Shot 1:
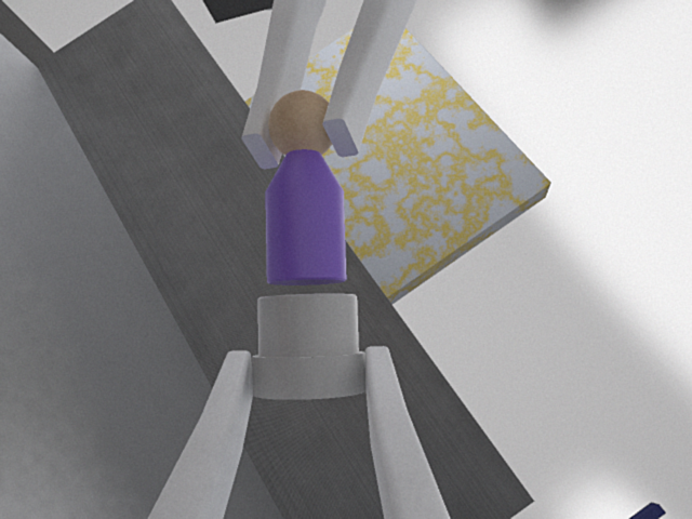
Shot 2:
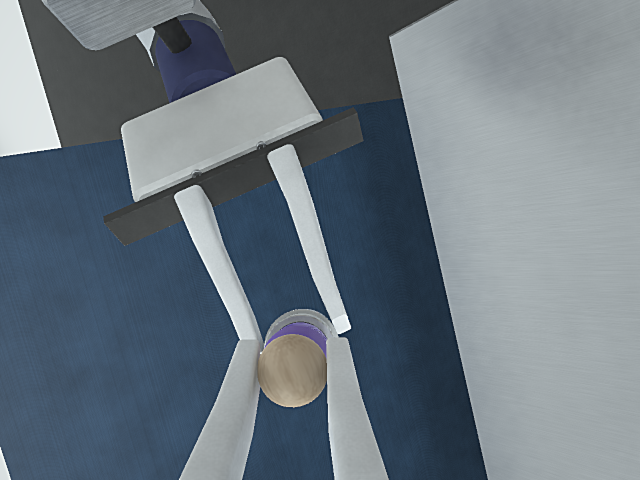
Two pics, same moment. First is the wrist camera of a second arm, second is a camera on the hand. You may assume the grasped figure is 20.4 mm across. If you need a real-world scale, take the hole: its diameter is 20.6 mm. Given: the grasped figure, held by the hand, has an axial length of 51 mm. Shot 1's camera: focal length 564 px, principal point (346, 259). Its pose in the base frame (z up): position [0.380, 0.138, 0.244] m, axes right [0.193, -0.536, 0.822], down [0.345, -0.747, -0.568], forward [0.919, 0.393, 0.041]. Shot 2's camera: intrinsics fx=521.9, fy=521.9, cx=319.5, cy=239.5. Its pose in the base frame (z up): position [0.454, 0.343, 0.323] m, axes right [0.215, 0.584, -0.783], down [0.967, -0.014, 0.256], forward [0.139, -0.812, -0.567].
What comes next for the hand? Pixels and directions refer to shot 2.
It's lined up and straight, so push it straight in.
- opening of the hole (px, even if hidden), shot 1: (307, 296)
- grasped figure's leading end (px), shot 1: (306, 282)
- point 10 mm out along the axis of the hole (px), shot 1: (306, 257)
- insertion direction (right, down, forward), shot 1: [0.03, 0.99, -0.11]
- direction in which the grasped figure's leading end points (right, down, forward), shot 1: [0.03, 0.99, -0.11]
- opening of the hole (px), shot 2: (300, 351)
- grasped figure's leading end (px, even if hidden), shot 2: (300, 352)
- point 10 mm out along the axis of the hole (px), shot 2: (298, 355)
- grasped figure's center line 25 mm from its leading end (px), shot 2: (296, 362)
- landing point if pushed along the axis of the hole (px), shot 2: (300, 351)
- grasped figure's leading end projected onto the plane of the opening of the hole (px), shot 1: (307, 296)
